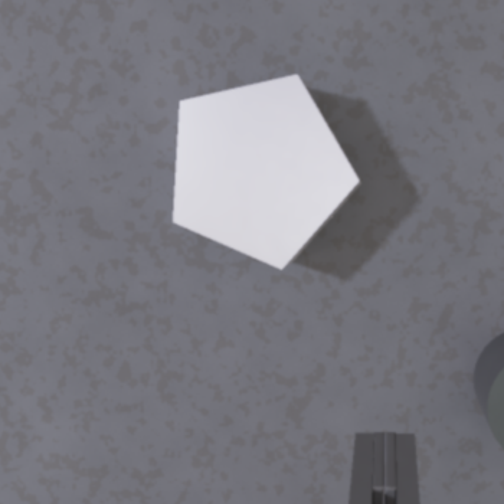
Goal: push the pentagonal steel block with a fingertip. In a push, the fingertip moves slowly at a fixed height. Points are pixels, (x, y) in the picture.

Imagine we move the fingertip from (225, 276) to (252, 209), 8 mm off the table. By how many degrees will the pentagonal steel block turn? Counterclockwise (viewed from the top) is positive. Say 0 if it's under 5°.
0
